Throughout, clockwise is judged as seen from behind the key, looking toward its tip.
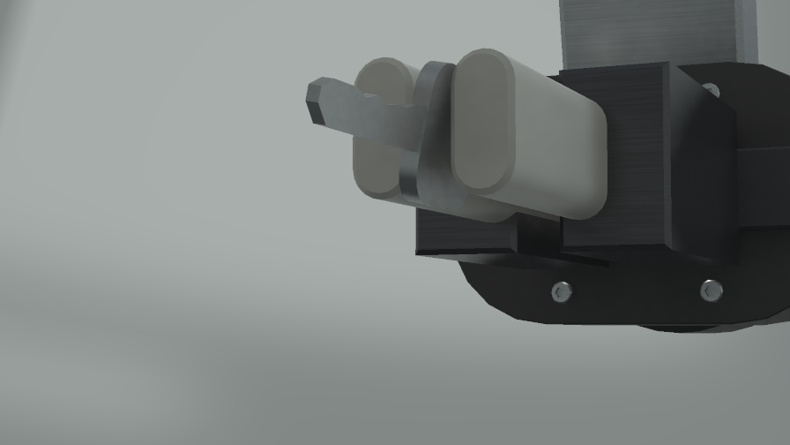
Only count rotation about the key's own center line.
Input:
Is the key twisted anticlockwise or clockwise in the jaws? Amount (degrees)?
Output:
12 deg anticlockwise
